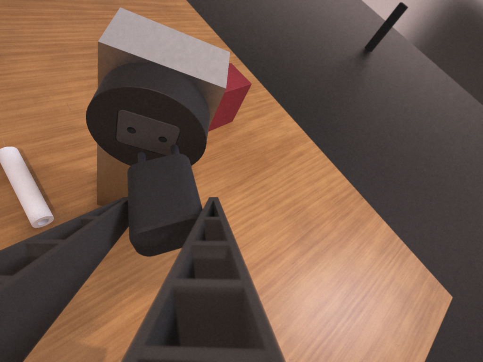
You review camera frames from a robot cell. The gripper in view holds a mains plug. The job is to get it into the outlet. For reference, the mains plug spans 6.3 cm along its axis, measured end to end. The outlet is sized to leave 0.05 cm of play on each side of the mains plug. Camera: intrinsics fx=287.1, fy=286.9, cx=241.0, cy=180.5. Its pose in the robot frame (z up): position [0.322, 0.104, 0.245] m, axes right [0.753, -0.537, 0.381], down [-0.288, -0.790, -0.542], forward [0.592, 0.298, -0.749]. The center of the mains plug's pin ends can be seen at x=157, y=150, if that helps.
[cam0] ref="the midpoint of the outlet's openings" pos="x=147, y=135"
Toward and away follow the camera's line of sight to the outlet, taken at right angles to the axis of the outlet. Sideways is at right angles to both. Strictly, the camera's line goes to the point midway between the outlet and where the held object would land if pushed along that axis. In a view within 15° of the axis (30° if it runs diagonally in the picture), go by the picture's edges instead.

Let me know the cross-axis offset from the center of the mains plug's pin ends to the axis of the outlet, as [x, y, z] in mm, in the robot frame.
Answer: [-6.8, 5.3, -6.3]

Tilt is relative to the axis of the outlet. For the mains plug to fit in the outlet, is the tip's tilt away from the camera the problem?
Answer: Yes

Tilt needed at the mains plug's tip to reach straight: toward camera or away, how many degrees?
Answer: Toward, 16°

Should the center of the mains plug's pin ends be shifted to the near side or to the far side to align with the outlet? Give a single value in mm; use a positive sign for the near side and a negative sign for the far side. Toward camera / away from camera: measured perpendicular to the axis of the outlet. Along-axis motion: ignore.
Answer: -6.6

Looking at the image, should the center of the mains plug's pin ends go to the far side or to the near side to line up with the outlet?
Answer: far side

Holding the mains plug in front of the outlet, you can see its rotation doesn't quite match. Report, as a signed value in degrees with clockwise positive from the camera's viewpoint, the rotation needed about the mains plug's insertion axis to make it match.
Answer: +25 degrees

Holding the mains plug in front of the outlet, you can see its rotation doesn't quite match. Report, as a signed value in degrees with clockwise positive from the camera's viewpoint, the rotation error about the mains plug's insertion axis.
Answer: -25 degrees

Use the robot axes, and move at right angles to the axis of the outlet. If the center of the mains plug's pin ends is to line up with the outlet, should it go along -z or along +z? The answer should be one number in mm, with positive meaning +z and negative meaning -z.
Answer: -6.3

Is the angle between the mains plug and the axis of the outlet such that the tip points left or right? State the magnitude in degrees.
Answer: left, 13 degrees

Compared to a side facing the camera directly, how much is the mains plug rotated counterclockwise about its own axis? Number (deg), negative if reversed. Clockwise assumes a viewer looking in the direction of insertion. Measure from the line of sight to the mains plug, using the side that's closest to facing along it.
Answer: 8

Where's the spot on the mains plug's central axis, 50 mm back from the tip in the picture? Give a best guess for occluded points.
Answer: x=167, y=215

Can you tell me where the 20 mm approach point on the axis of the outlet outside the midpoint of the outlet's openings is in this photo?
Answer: x=139, y=159

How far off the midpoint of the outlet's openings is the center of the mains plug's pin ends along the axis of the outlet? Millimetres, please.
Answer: 15.1 mm

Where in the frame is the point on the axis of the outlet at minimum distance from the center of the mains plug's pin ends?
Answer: x=141, y=153

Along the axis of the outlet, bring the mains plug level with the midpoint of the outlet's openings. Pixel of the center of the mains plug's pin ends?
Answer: x=163, y=132
